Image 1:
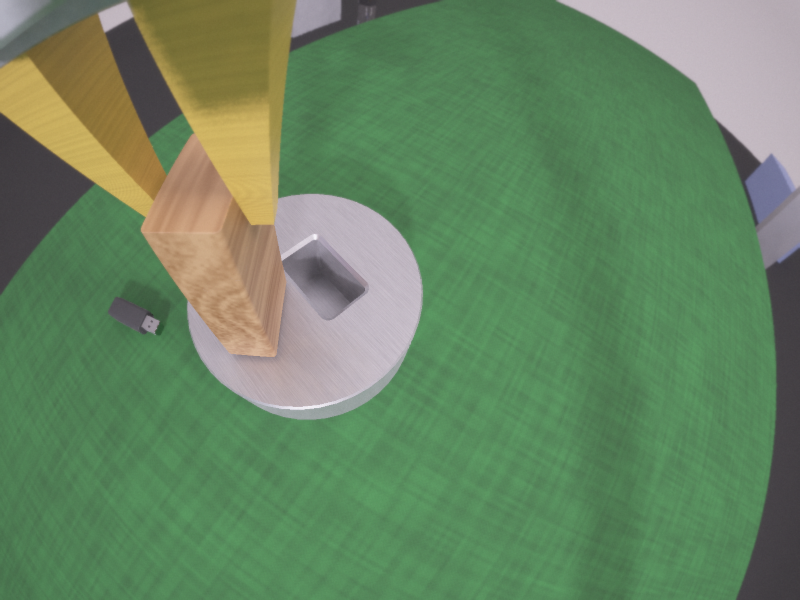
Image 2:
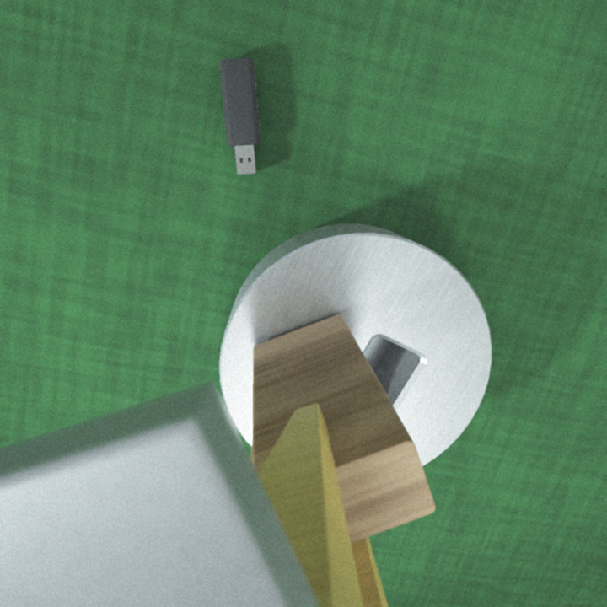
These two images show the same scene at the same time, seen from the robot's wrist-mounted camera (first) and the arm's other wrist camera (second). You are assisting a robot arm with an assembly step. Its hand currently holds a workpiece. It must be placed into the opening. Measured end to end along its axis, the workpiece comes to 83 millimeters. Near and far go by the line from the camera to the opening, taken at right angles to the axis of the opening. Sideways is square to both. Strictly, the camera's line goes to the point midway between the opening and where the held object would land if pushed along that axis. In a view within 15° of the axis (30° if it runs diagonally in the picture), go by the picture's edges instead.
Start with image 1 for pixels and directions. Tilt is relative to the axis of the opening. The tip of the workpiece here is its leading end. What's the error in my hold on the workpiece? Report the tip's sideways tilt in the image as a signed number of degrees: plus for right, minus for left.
-3.3°
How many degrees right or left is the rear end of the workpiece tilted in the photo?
3.3° right.
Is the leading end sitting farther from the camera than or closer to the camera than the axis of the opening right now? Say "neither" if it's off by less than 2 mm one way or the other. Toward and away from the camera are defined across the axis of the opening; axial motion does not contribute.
closer
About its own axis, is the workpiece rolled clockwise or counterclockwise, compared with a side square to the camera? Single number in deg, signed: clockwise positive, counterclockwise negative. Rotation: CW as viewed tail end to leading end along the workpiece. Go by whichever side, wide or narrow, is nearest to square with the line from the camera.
31.8
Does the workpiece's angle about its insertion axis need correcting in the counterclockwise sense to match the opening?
Yes.
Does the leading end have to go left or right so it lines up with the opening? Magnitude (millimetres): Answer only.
right, 34.7 mm
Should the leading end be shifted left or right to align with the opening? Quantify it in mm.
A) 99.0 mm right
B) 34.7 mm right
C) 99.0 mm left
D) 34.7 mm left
B
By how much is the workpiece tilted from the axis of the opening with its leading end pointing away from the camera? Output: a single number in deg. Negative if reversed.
-0.3
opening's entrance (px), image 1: (320, 274)
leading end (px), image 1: (257, 314)
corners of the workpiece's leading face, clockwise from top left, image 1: (242, 276), (286, 279), (276, 357), (227, 353)
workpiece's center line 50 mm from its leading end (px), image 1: (229, 249)
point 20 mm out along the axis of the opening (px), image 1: (317, 250)
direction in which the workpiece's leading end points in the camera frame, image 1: [-0.16, 0.47, 0.87]
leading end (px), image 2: (305, 353)
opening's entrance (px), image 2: (377, 386)
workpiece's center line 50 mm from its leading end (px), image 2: (324, 422)
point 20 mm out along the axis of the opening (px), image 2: (388, 410)
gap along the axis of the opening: 2.4 mm
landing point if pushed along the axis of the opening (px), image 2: (305, 351)
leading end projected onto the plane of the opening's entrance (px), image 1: (259, 316)
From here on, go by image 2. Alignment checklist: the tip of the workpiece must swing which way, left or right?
right
